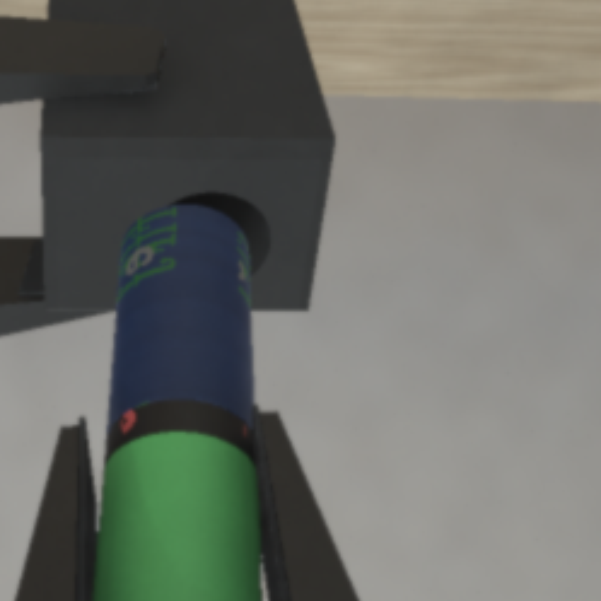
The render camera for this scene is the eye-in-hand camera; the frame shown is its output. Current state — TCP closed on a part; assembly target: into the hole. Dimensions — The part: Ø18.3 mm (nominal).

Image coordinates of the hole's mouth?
(208, 243)
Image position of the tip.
(184, 252)
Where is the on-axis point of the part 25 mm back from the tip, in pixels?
(182, 384)
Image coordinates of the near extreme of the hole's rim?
(202, 192)
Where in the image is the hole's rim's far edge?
(213, 291)
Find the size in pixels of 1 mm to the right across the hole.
6.2
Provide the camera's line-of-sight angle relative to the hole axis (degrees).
38.4
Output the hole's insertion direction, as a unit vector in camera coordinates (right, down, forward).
[-0.03, -0.63, 0.78]
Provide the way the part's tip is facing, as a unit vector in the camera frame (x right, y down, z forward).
[0.04, -0.68, 0.73]
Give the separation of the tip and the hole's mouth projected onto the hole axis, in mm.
18.5
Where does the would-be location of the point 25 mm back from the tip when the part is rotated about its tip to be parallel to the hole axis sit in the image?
(197, 375)
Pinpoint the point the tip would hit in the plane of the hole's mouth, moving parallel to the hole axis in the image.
(177, 177)
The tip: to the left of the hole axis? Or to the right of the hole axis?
left
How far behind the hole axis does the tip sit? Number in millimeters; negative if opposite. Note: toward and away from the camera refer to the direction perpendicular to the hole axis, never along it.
-13.6
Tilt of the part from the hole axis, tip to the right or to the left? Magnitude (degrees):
4.8° right
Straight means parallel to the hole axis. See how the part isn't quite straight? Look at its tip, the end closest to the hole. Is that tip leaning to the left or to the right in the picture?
Right
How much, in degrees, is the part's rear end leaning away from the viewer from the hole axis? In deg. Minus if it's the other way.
3.2
